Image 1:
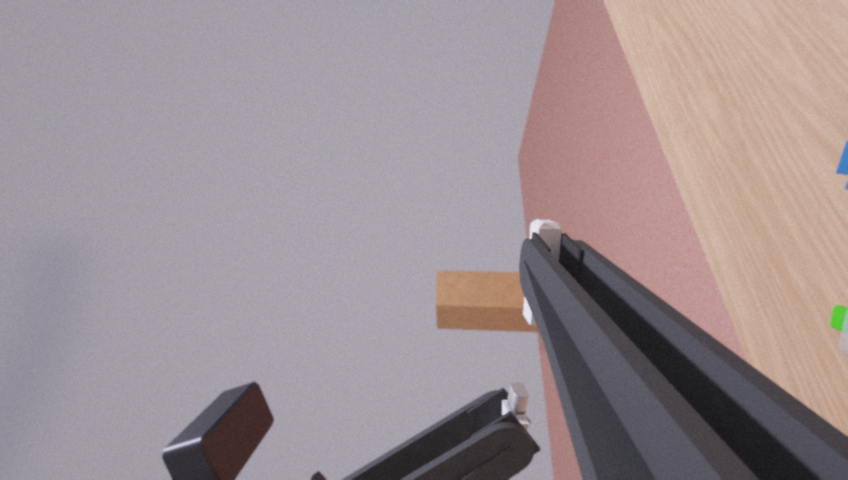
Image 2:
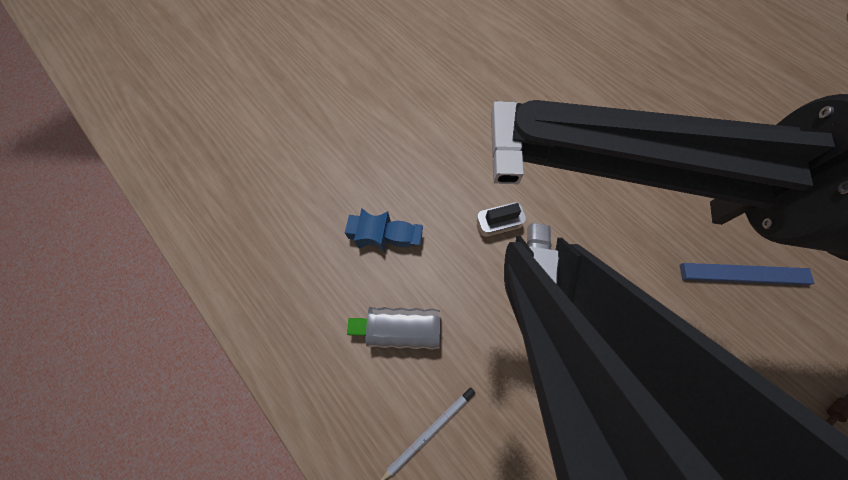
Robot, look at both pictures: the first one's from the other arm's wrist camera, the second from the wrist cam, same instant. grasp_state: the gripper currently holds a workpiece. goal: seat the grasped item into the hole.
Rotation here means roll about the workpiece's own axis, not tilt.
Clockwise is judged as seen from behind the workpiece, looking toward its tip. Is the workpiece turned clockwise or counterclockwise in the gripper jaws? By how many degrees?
6° clockwise
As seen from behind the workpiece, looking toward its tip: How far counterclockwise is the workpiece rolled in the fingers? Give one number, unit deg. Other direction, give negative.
-6
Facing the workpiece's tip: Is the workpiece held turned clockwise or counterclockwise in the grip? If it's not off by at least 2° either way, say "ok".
counterclockwise
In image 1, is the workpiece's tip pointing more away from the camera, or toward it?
toward
